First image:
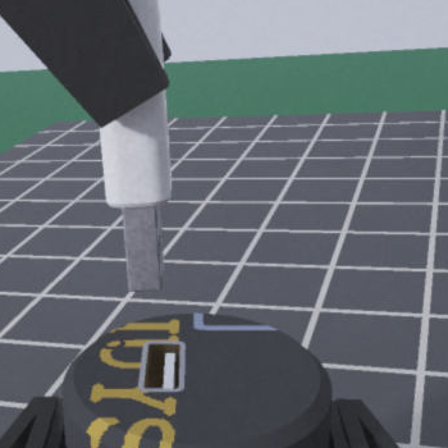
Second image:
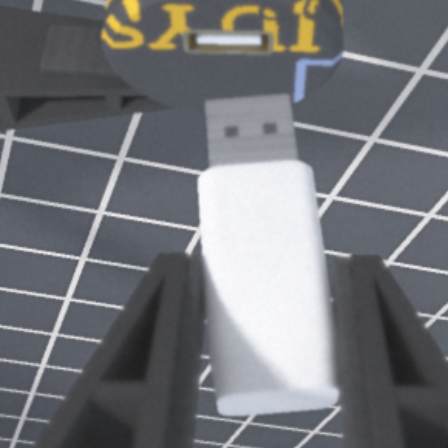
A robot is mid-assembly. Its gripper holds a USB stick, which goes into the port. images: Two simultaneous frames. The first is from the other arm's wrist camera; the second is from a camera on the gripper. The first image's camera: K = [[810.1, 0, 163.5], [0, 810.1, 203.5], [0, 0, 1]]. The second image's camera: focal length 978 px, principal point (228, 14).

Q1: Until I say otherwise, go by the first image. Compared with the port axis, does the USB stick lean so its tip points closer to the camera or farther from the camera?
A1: Closer
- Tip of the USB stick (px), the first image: (147, 277)
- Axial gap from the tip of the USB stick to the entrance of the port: 12.2 mm
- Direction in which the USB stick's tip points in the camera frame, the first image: [0.07, 0.97, 0.23]
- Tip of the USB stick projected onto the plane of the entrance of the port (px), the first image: (149, 353)
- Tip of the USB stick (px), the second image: (247, 104)
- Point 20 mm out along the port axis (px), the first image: (160, 234)

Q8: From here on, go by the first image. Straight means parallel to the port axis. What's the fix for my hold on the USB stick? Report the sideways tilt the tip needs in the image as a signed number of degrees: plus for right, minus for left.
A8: -3.2°

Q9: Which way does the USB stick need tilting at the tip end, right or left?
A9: Left
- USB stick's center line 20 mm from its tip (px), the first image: (136, 137)
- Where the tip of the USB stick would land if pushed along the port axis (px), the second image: (249, 34)
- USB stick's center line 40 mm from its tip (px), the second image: (276, 388)
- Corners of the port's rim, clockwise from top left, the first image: (148, 343), (180, 344), (178, 389), (143, 388)
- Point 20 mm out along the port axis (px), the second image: (223, 160)

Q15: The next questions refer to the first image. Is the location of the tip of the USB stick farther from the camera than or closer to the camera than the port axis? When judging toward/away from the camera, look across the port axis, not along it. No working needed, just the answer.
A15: Farther
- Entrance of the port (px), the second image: (228, 42)
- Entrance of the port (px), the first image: (162, 365)

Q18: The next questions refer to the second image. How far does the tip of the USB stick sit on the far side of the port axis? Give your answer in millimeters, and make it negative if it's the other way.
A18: -2.2

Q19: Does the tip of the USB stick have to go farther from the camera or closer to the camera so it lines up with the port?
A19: Farther
